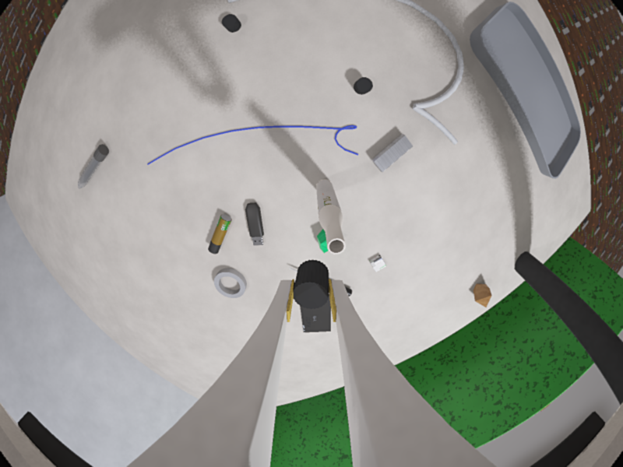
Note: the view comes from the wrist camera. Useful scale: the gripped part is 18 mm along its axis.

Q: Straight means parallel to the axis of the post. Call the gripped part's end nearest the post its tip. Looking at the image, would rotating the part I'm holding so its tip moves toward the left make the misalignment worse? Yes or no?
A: No
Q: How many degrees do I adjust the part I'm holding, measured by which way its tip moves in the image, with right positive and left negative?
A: -4°
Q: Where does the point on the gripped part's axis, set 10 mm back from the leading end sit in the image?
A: (311, 285)
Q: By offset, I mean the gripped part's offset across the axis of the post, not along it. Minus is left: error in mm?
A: -13.7 mm
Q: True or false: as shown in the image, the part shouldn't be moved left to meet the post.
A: True
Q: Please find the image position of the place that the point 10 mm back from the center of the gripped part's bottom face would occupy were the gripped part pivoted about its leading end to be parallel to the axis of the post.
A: (313, 285)
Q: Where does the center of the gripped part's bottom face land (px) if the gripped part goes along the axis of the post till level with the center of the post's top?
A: (312, 253)
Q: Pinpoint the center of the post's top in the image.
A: (336, 246)
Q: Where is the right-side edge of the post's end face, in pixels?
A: (345, 245)
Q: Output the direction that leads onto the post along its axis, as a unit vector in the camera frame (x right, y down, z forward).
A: [0.00, -0.44, 0.90]
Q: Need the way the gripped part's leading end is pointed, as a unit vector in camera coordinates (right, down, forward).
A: [0.07, -0.44, 0.90]
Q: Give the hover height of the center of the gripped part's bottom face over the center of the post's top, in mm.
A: 19.0 mm
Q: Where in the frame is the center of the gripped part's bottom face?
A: (313, 272)
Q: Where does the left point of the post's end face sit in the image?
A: (327, 247)
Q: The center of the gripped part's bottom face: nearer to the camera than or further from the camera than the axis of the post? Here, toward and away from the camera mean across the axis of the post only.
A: further
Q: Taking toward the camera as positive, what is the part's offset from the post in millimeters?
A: -2.8 mm
